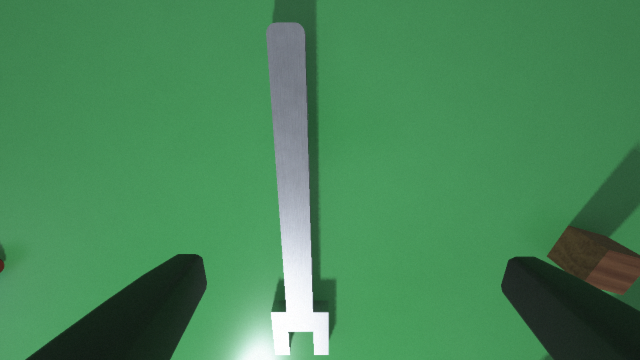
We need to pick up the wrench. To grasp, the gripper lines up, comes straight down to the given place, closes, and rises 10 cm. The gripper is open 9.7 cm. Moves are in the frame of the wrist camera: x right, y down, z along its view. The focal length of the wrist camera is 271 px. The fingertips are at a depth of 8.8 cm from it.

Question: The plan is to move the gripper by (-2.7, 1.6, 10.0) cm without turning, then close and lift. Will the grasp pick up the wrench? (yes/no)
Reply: yes
